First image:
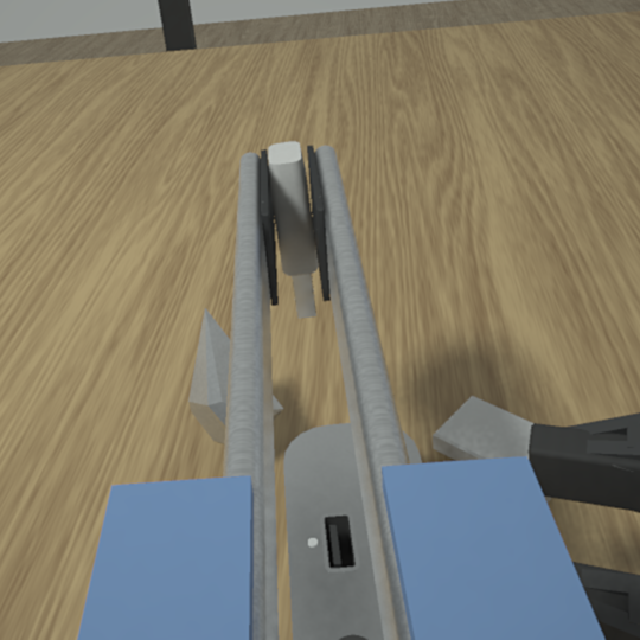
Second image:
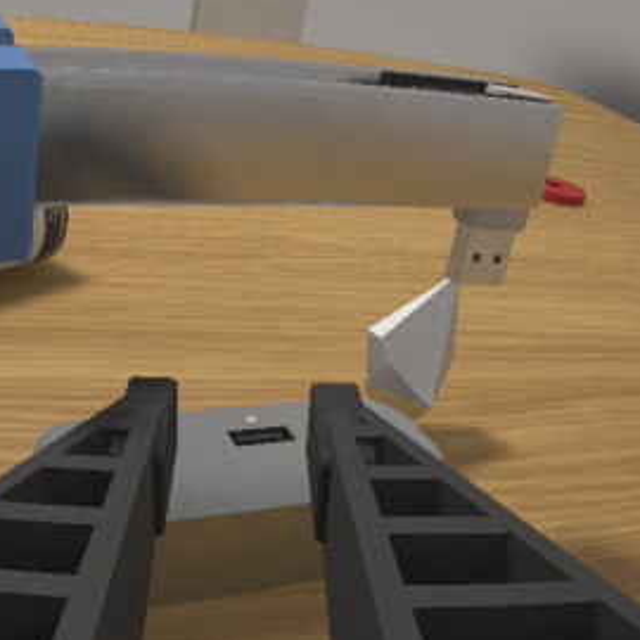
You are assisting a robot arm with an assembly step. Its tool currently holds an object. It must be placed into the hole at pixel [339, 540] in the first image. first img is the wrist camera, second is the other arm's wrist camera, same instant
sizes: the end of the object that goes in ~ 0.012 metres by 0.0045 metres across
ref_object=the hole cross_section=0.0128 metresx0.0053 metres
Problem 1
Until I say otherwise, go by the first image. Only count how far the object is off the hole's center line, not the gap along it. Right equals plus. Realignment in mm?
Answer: 2.0 mm

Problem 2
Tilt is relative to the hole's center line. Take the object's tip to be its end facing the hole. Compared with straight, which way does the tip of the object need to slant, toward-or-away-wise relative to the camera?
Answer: Away from the camera

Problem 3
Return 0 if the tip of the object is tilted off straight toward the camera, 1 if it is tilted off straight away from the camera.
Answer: 0

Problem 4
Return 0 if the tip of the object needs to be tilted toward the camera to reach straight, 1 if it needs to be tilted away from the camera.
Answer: 1

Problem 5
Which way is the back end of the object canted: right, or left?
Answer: It's canted left.

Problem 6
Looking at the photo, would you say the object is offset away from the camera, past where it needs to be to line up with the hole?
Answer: Yes

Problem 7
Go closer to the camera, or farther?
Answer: Closer.

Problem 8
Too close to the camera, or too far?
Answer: Too far.
